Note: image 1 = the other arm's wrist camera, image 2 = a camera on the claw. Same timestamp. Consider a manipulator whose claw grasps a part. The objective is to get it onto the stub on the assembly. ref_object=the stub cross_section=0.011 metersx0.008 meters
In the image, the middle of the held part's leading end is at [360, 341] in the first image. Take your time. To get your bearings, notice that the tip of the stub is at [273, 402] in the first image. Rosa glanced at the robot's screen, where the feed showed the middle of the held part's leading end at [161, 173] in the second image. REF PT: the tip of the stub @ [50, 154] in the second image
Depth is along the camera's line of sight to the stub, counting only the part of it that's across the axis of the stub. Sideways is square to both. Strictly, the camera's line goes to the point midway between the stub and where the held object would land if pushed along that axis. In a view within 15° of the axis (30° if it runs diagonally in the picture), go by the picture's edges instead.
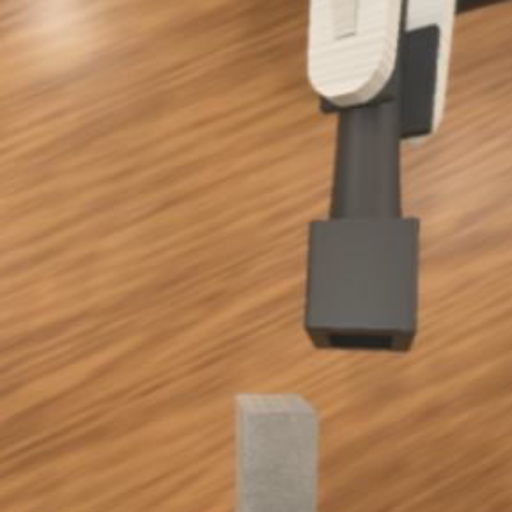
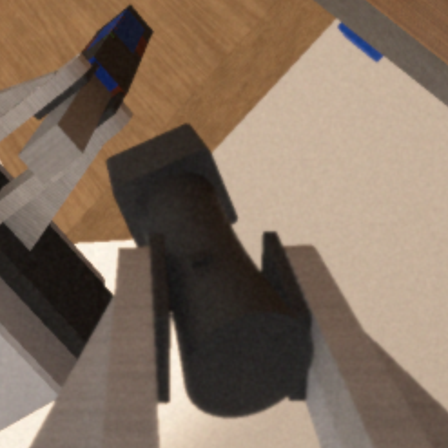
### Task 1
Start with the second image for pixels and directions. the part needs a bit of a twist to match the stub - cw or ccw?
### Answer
ccw

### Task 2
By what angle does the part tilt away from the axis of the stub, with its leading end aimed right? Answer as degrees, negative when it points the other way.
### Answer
-11

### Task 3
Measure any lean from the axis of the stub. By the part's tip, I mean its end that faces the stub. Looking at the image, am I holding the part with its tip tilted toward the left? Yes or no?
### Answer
Yes

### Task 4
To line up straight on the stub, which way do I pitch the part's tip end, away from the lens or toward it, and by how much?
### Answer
Toward the lens, 10°

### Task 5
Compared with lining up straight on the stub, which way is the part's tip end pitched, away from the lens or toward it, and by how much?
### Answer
Away from the lens, 10°

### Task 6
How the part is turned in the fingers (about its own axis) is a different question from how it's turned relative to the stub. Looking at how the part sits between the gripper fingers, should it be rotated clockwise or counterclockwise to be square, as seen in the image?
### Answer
Clockwise

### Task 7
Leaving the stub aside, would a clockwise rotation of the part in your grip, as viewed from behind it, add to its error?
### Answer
No

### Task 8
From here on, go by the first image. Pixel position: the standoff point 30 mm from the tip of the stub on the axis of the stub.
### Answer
[277, 142]

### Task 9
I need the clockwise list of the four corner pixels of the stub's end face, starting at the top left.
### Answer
[235, 394], [299, 394], [318, 412], [244, 412]

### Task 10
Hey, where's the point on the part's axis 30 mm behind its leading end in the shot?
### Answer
[367, 149]

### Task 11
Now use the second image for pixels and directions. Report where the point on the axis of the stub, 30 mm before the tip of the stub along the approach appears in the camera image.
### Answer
[2, 233]

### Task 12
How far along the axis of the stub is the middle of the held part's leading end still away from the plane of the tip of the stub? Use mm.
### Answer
5.7 mm

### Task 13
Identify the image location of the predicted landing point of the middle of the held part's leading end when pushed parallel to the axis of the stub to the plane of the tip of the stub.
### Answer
[163, 160]

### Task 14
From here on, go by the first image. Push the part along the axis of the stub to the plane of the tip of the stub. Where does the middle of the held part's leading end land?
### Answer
[359, 380]
